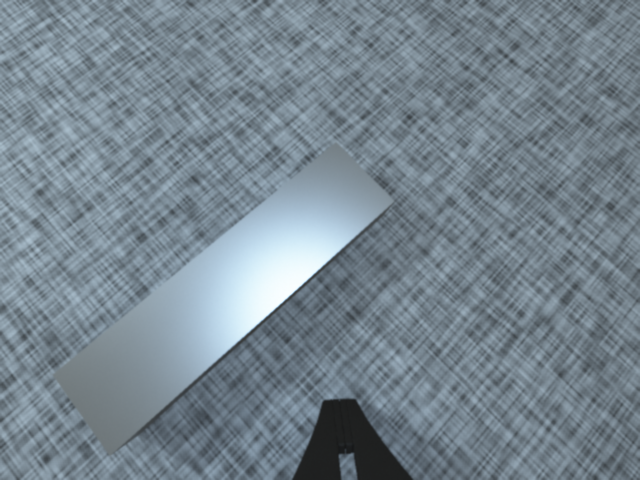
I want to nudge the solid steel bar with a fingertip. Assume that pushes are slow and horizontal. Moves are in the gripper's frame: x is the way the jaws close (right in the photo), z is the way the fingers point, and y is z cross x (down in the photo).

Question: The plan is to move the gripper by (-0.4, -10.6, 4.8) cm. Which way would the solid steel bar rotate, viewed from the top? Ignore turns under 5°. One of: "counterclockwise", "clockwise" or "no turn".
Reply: counterclockwise

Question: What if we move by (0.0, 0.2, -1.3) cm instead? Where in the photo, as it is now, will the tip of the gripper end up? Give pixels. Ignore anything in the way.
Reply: (342, 434)
